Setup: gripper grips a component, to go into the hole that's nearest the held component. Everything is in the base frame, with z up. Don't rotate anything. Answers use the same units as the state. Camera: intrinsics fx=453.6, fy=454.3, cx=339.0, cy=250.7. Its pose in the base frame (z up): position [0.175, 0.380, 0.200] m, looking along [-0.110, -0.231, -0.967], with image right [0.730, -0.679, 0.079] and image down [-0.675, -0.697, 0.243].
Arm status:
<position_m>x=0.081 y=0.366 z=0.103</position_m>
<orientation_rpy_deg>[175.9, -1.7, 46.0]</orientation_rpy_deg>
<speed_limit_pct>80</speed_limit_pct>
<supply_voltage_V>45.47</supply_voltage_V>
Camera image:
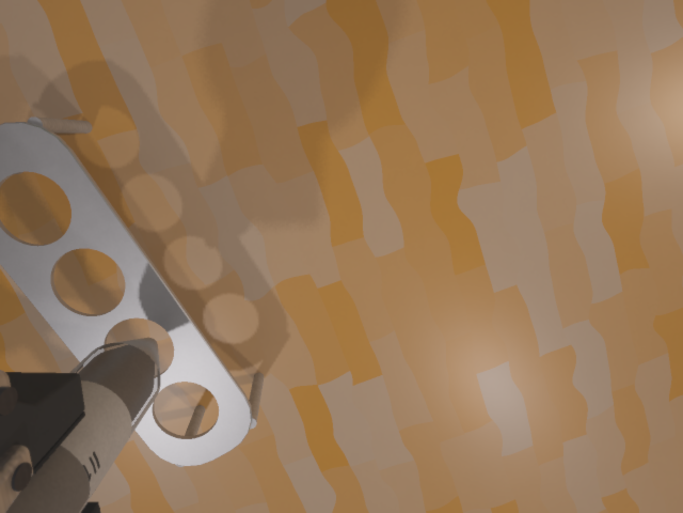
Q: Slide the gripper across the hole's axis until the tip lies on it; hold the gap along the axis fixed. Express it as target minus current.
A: x=-0.008 y=0.001 z=0.000
